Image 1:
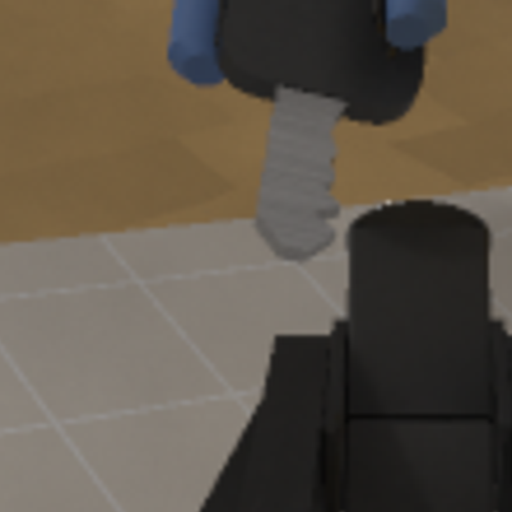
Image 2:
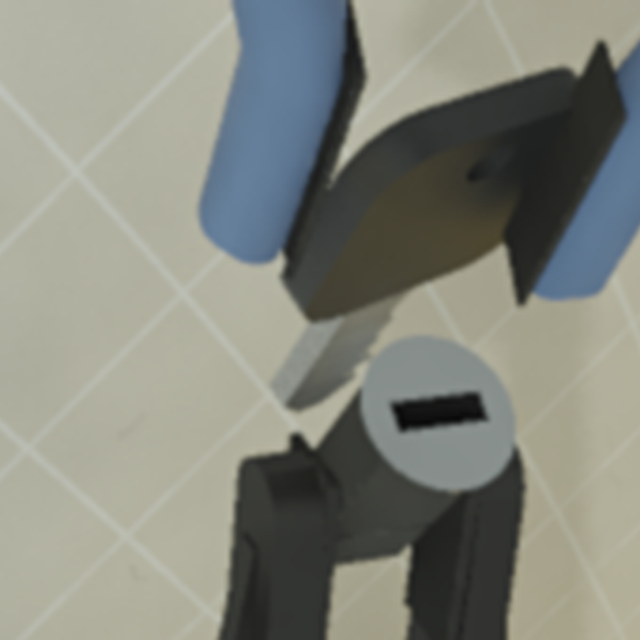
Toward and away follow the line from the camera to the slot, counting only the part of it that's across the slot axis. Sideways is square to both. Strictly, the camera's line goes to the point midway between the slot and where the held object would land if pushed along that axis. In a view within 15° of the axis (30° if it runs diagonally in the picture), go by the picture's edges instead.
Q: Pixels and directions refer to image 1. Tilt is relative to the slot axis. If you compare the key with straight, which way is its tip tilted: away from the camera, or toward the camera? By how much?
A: Toward the camera, 3.1 degrees
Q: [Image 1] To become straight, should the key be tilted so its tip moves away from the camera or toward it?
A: It should be tilted so its tip moves away from the camera.
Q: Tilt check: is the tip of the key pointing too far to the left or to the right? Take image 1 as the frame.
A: left
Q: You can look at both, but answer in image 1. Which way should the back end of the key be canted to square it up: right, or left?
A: It should be canted left.
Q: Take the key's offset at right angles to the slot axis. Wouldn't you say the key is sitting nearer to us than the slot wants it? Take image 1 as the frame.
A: No
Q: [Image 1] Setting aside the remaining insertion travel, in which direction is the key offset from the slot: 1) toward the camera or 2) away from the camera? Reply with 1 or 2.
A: 2
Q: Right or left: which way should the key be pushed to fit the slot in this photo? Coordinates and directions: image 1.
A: It should be pushed to the right.
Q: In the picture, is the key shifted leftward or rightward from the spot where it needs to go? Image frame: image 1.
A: It's shifted leftward.
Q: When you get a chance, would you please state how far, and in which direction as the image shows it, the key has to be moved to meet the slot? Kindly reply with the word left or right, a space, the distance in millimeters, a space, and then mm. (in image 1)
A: right 11.8 mm
